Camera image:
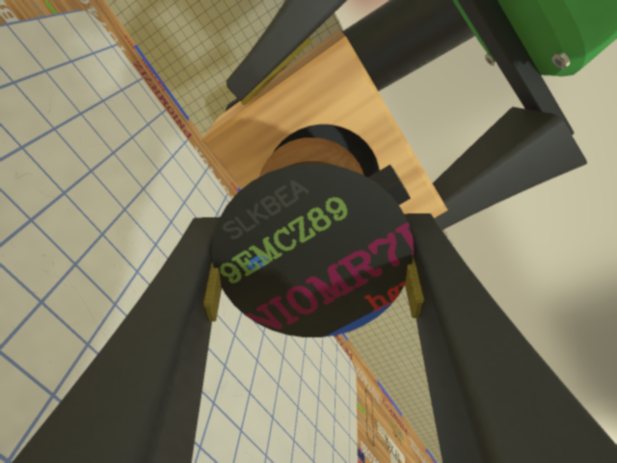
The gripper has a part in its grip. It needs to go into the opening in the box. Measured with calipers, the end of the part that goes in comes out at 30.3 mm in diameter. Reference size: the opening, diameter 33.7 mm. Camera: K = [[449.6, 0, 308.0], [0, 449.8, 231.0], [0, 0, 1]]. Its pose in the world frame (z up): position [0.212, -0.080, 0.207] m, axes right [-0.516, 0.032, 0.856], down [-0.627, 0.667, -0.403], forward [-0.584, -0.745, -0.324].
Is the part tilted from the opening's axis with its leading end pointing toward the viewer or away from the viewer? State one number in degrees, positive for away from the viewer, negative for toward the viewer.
0.1
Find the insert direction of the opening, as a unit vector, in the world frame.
[-0.23, -0.97, -0.10]
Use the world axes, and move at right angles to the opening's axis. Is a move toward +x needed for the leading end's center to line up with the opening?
no
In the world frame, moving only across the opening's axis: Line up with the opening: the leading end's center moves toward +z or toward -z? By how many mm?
+z, 3.0 mm
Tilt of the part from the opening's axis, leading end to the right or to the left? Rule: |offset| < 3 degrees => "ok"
ok
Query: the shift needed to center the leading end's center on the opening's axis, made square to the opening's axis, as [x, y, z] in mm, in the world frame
[-1.5, 0.0, 3.0]
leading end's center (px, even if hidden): [311, 188]
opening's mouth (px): [322, 181]
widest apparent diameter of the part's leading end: 101 px
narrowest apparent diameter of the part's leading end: 94 px
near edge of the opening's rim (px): [320, 124]
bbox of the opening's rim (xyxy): [265, 124, 379, 231]
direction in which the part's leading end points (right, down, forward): [0.00, -0.46, 0.89]
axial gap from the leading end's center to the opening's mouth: 5.1 mm
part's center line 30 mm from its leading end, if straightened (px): [312, 238]
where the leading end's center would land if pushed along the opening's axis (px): [311, 182]
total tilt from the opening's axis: 0.2 degrees
